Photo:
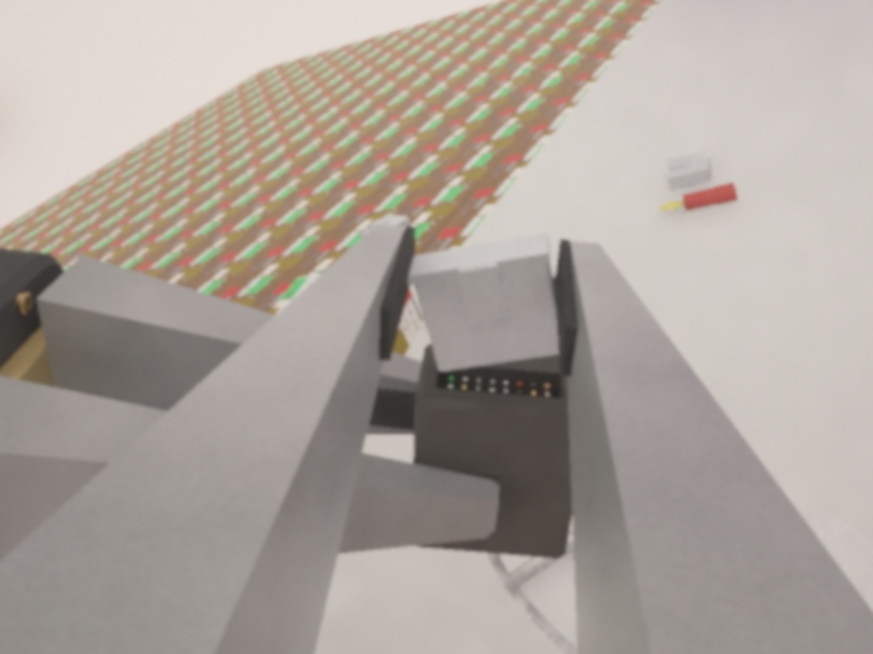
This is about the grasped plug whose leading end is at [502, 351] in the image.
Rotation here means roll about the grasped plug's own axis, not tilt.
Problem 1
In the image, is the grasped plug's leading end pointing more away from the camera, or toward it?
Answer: away
